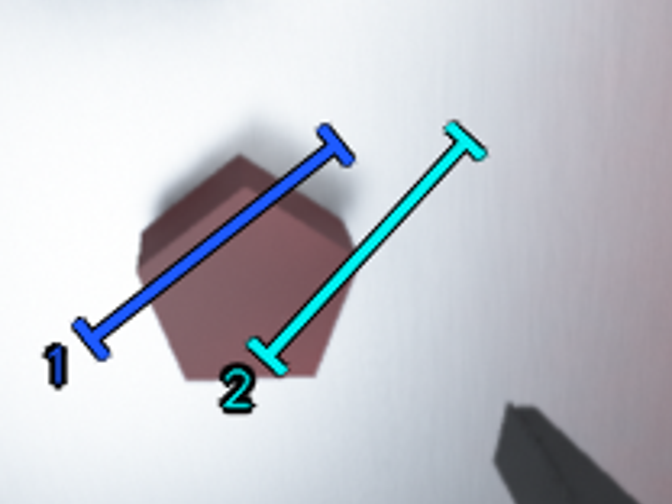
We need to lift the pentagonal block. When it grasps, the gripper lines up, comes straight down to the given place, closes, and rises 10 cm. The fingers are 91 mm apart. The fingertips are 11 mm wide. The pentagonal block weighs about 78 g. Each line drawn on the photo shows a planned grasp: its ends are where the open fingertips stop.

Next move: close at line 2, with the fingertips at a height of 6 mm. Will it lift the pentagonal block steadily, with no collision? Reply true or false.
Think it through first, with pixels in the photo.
Open fingertips: (267, 356) and (465, 141)
Way in: clear.
The fingers overlap it by 26 mm from their tips.
They only catch its edge, so the first finger pushes it aside.
Answer: false
